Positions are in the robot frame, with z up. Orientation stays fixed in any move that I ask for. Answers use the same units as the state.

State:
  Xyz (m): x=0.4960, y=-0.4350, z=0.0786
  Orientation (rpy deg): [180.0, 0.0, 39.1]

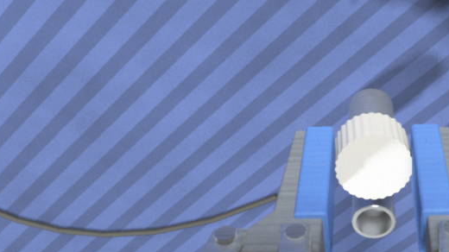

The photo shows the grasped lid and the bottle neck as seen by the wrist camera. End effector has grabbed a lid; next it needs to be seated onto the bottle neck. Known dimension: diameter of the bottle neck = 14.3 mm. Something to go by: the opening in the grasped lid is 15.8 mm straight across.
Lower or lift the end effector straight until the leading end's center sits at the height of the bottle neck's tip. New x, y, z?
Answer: x=0.4960, y=-0.4350, z=0.0767
